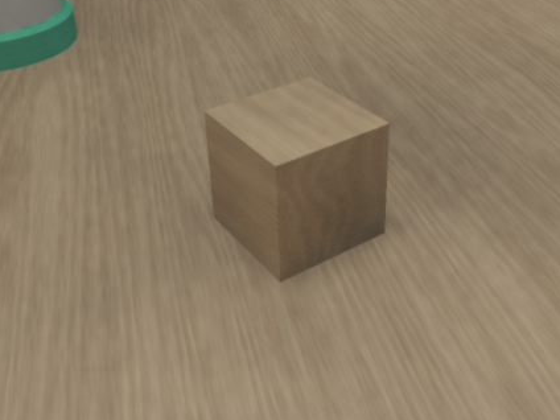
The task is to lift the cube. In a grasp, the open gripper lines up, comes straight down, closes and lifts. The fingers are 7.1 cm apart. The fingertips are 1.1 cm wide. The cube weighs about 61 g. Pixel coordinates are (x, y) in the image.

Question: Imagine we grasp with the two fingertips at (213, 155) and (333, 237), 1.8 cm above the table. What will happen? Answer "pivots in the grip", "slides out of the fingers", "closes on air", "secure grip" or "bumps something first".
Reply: secure grip
